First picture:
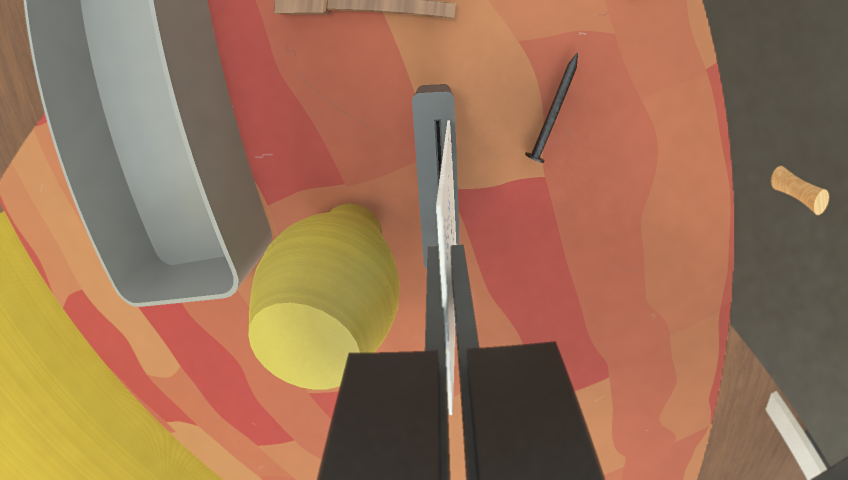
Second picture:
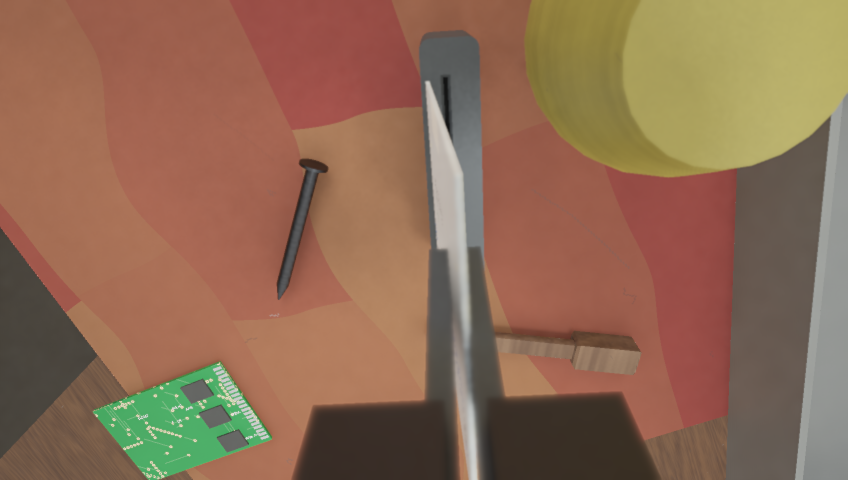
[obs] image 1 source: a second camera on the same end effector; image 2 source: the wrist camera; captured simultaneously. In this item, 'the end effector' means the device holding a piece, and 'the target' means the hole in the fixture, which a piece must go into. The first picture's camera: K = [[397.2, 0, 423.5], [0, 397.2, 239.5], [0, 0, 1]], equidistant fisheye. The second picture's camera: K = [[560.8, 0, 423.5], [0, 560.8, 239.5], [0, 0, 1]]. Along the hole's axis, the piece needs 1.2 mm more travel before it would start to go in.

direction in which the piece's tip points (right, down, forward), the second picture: [-0.04, -0.39, 0.92]
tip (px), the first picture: [452, 188]
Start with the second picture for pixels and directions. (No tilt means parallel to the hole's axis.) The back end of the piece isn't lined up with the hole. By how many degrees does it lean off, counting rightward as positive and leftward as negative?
+3°
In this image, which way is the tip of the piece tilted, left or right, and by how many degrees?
Left, 3 degrees
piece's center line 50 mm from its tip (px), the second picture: [448, 255]
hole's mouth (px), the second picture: [449, 177]
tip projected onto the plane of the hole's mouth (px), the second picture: [434, 179]
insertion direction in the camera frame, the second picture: [0.01, -0.39, 0.92]
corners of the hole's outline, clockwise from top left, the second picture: [443, 81], [447, 81], [455, 261], [451, 261]
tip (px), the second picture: [434, 180]
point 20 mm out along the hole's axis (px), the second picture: [452, 200]
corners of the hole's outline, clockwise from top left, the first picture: [436, 123], [439, 123], [445, 247], [442, 247]
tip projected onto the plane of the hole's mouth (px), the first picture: [452, 187]
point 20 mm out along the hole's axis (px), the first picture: [441, 208]
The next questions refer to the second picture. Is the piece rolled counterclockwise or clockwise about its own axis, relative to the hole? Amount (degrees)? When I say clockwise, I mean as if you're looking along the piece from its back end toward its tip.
counterclockwise, 1 degree
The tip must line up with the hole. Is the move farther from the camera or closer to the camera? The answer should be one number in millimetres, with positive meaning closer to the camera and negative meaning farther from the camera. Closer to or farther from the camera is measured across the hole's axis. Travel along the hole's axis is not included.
0.3
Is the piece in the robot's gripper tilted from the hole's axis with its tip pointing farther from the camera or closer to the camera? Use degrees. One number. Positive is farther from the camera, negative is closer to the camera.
0
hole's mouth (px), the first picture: [441, 188]
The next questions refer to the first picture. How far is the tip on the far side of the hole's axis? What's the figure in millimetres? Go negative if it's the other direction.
-0.3
